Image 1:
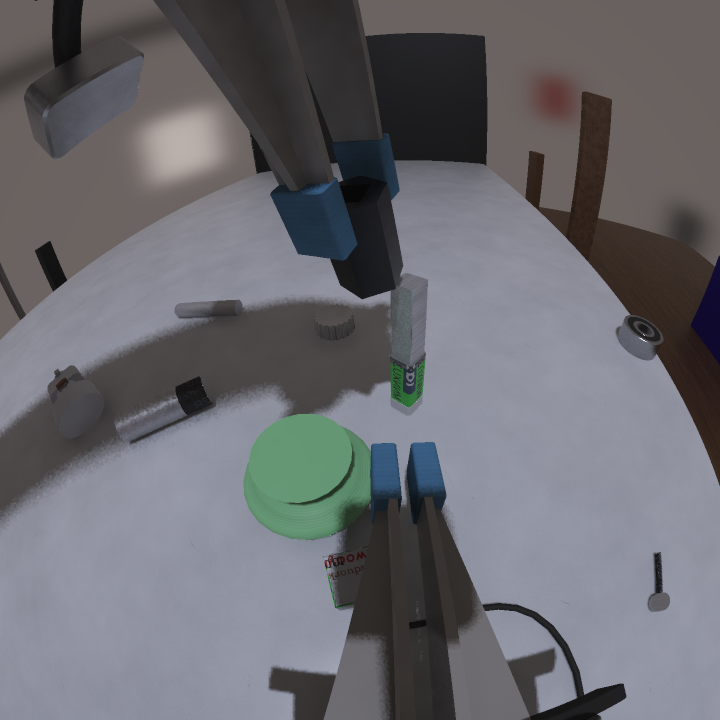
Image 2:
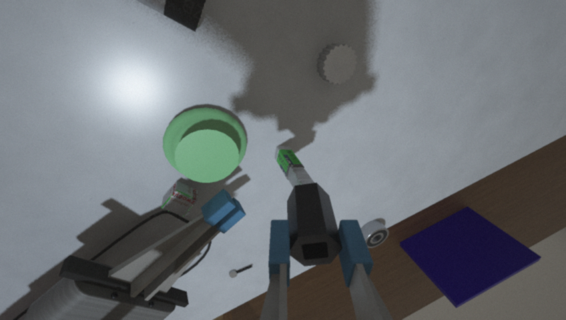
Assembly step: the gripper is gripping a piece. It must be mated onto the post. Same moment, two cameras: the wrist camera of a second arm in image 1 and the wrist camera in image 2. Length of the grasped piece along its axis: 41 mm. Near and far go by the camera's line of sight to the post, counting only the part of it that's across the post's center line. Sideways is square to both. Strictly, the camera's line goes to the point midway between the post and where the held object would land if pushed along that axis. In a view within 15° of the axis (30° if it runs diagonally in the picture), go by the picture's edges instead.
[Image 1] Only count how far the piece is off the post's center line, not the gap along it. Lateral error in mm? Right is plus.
-16.2 mm
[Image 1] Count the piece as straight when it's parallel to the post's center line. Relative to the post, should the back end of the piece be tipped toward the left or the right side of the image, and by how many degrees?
Toward the right side, 8 degrees
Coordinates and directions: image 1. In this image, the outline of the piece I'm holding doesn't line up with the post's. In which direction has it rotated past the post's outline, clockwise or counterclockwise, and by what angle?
Counterclockwise, 22°.
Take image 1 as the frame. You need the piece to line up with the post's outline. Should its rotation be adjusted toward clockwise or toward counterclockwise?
It should be adjusted toward clockwise.
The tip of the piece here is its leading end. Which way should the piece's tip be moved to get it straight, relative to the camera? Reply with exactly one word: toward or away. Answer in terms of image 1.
toward
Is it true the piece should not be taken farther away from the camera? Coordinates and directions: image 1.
No
